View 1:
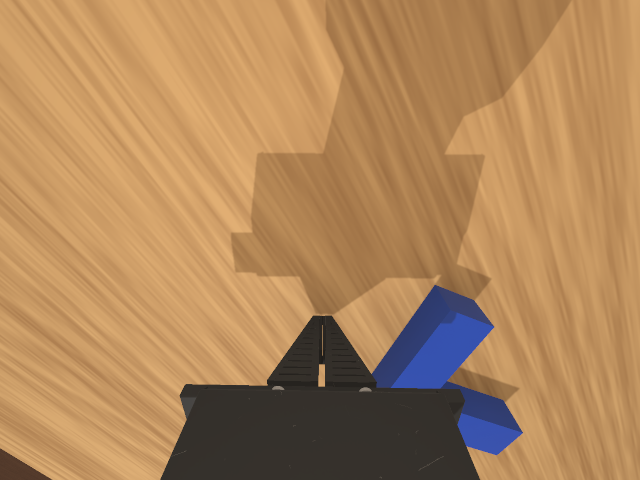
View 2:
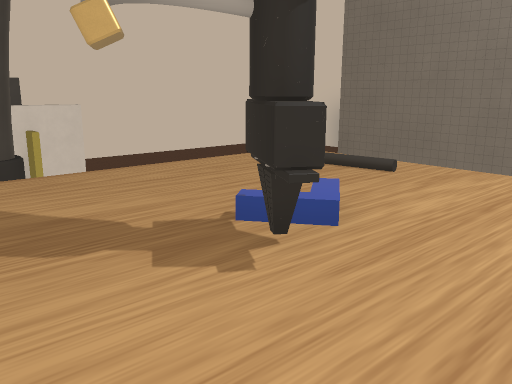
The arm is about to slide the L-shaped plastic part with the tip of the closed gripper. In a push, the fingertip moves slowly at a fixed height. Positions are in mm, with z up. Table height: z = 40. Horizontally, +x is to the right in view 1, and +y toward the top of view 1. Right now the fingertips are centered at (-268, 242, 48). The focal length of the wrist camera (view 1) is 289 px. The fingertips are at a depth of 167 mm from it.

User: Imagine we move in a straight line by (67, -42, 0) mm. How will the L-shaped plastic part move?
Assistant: It slides along with almost no turn.
